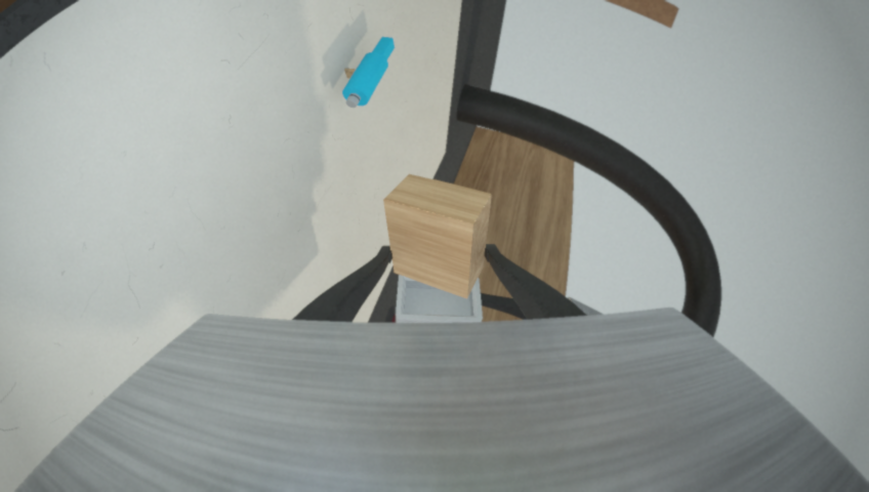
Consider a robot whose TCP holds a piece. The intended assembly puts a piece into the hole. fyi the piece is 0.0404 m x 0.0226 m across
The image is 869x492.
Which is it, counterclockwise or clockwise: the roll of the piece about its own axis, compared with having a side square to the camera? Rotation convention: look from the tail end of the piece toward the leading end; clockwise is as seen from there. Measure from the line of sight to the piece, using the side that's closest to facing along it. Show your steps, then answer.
Across its leading end, its midline runs from (404, 258) to (475, 282)
Square to the camera, that would run from (400, 270) to (477, 269)
So it's rolled about 26° clockwise
Final answer: Clockwise

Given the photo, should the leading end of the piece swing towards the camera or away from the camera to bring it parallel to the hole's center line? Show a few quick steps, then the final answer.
If it were straight, the piece would be seen about 38° from end-on
It's seen about 42° from end-on
Its tail end leans 42 - 38 = 4° away from the camera, so its leading end points towards the camera
Final answer: Away

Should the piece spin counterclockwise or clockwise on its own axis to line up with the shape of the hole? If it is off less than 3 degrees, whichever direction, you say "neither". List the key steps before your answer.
Across its leading end, its midline runs from (404, 258) to (475, 282)
Matched to the hole, that would run from (400, 270) to (477, 269)
So it's rolled about 26° clockwise
Final answer: Counterclockwise

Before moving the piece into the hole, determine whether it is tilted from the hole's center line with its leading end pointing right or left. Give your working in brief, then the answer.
Leading end at (438, 270)
30 mm back along its center line: (438, 225)
If it were straight, that would be at (445, 229)
The difference has a component of 7.6 px left
At about 2.22 px/mm, that's 7.6 / 2.22 = 3.4 mm
Its tail end leans asin(3.4 / 30) = 7° that way, so its leading end points right
Final answer: Right

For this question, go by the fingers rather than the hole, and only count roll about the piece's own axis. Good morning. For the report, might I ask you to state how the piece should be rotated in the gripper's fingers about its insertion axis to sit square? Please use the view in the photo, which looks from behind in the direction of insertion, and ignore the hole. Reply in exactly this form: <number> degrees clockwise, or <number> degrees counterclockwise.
26 degrees counterclockwise

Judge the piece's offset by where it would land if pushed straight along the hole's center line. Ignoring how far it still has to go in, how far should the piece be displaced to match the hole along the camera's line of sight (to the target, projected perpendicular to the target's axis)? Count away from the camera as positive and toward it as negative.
+4.9 mm

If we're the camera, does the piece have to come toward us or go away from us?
away from us

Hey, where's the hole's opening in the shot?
(439, 296)

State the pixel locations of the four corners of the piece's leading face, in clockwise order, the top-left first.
(414, 245), (483, 267), (467, 299), (394, 272)

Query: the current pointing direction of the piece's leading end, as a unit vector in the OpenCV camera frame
[0.02, 0.72, 0.69]

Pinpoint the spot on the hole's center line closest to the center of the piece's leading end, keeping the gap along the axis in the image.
(445, 263)

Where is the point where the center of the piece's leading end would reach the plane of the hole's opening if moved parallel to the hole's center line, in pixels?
(433, 302)
